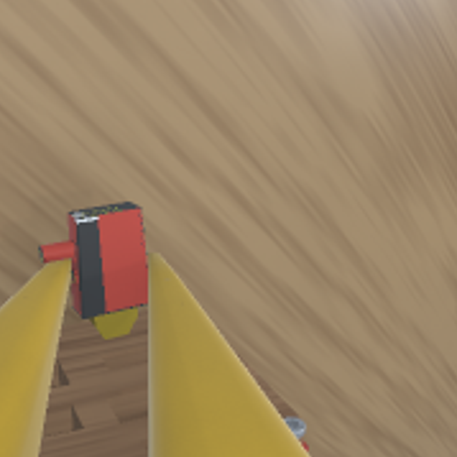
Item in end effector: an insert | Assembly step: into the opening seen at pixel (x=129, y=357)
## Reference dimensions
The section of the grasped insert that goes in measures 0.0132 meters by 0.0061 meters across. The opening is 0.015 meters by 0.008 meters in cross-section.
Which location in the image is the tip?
(114, 334)
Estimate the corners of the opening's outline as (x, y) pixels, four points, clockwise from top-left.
(100, 355), (147, 346), (158, 359), (109, 370)
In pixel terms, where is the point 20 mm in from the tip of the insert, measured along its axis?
(109, 271)
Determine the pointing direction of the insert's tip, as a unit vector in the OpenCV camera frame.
[0.07, 0.96, 0.26]
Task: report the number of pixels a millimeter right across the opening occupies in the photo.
3.4
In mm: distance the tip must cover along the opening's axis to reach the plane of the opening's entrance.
4.2 mm
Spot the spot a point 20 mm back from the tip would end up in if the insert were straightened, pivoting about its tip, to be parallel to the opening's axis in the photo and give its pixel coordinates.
(113, 274)
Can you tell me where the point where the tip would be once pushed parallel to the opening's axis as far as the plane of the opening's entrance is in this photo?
(114, 346)
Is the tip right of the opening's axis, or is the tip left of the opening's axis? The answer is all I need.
Left
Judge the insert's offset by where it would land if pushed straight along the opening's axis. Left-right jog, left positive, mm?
-4.3 mm
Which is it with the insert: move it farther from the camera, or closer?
Move it closer to the camera, 6.2 mm.
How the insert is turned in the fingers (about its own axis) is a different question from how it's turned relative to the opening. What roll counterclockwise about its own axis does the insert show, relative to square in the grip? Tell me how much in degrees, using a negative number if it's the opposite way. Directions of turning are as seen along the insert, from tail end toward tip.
24
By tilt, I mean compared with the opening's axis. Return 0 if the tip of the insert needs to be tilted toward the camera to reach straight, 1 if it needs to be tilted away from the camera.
1
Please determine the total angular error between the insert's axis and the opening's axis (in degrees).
7
